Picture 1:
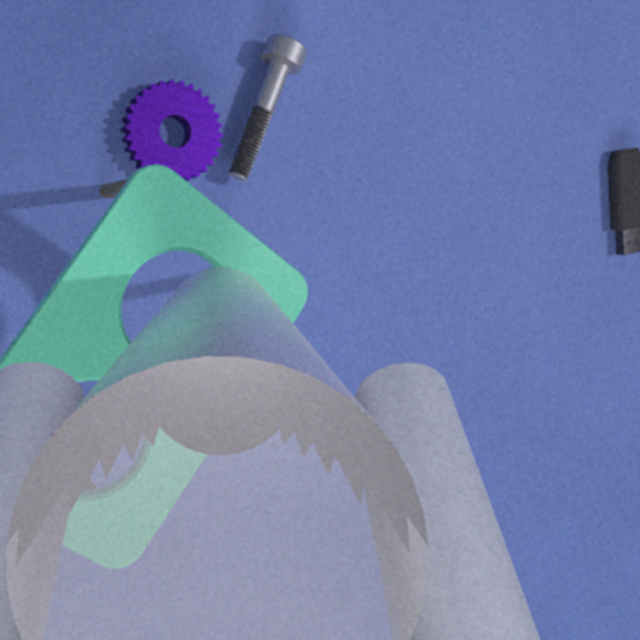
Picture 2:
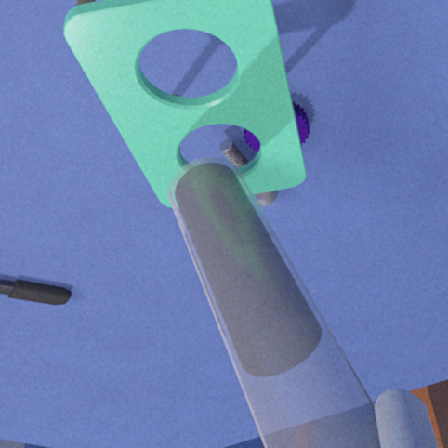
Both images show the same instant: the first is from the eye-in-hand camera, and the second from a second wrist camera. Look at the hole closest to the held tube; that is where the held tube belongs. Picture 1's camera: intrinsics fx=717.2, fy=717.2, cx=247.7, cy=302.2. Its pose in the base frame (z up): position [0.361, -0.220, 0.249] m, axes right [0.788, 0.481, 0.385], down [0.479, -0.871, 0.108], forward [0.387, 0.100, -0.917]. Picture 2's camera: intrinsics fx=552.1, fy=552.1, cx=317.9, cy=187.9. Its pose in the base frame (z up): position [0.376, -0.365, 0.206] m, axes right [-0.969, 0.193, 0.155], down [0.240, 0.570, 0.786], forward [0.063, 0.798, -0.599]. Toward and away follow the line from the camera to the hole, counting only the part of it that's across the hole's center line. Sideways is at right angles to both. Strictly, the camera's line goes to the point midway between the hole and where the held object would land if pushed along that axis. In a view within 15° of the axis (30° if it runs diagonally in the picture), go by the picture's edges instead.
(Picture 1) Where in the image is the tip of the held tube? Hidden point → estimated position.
[220, 320]
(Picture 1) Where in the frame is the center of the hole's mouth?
[179, 309]
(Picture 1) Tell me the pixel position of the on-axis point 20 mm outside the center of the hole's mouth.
[203, 318]
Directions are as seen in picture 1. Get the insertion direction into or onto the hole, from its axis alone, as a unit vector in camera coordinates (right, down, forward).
[-0.38, -0.11, 0.92]
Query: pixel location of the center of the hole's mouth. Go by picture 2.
[221, 154]
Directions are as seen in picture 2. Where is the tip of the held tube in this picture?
[205, 186]
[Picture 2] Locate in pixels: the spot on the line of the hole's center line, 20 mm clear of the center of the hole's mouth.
[223, 196]
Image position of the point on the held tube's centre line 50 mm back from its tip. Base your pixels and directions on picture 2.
[249, 278]
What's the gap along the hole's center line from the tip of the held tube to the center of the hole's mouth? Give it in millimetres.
11.7 mm
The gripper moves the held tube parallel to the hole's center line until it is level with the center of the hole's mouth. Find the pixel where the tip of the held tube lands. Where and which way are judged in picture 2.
[204, 163]
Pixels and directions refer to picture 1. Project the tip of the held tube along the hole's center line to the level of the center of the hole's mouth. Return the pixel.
[206, 314]
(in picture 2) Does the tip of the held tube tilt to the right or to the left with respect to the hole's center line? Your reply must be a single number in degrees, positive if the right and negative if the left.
-14
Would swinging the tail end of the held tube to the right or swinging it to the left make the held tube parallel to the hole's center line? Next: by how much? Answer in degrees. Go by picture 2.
left, 14°
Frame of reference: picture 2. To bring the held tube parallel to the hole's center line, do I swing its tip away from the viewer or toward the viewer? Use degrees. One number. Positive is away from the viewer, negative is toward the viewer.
-15
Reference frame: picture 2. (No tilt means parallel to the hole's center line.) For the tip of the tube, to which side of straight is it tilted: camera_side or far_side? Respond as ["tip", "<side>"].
["tip", "far_side"]
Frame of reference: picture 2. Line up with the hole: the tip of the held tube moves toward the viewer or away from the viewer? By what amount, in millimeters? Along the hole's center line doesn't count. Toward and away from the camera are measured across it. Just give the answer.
toward, 4.4 mm
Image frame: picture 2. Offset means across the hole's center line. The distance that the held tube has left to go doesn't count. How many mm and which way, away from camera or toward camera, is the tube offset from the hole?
4.4 mm away from the camera.
